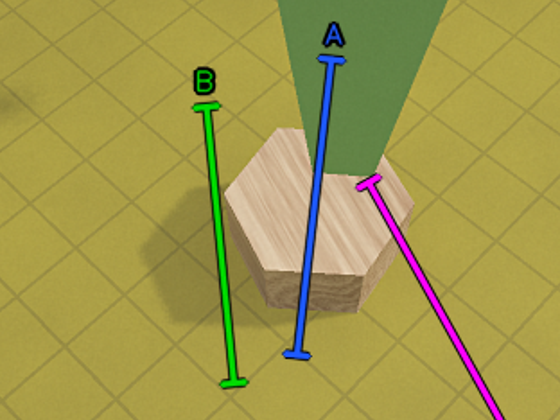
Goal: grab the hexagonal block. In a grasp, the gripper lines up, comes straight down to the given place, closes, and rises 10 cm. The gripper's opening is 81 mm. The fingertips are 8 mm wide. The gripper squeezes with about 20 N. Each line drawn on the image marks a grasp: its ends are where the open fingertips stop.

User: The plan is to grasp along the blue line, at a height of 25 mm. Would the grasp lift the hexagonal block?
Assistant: No
